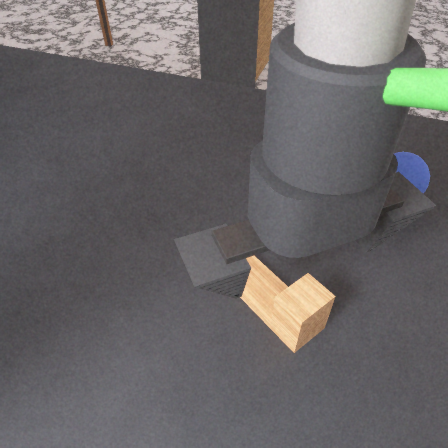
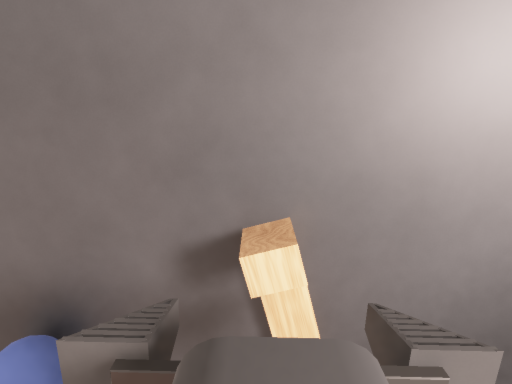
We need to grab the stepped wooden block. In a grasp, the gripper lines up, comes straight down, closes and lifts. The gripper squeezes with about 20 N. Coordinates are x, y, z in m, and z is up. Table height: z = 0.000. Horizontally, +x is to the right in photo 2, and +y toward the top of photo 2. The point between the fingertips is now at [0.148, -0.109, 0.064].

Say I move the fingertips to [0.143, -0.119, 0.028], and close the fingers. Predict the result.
It slips out as the fingers close.

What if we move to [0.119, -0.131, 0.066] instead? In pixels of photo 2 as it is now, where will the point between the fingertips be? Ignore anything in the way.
[219, 352]

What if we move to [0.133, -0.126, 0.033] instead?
[247, 304]

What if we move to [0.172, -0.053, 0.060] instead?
[323, 209]

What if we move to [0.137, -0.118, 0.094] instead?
[250, 375]

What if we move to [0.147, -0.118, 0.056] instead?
[271, 319]

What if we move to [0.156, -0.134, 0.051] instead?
[285, 335]

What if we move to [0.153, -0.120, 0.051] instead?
[280, 315]

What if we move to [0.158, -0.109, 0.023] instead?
[285, 273]
